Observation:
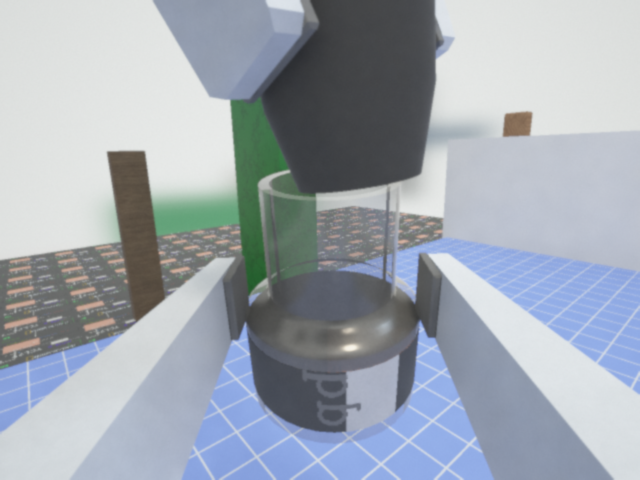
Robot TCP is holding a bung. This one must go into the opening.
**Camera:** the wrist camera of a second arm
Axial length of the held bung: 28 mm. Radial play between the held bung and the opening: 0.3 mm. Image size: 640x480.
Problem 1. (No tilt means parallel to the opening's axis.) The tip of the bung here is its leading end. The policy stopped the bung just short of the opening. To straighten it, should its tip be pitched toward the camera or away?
Its tip should be pitched away from the camera.
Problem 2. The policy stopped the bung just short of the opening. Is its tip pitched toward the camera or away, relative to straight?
Its tip is pitched toward the camera.
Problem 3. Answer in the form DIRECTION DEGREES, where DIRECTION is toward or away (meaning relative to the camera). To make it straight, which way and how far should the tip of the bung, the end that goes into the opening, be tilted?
away 7
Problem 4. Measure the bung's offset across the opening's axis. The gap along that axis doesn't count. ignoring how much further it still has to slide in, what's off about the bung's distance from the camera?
it's too close
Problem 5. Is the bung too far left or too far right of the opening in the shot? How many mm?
Right, 6.1 mm
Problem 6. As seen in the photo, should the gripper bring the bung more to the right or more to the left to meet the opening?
It should bring it more to the left.
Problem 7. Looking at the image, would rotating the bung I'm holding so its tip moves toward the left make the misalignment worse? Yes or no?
No
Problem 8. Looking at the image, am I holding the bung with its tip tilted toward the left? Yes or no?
No
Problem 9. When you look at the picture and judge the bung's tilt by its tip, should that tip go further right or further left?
The tip should go further left.
